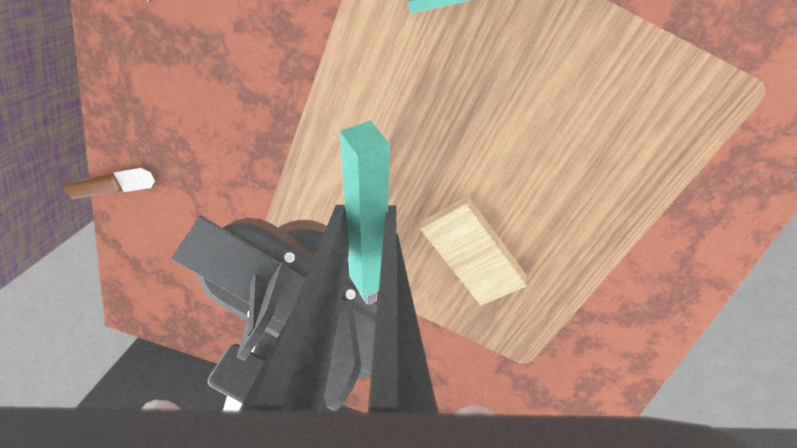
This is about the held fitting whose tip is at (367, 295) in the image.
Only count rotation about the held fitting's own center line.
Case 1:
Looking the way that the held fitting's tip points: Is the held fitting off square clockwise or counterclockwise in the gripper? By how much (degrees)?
31° counterclockwise
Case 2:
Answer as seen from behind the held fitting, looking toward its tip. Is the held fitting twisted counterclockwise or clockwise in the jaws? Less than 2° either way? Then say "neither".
Counterclockwise
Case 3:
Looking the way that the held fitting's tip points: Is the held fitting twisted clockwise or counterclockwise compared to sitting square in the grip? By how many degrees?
31° counterclockwise
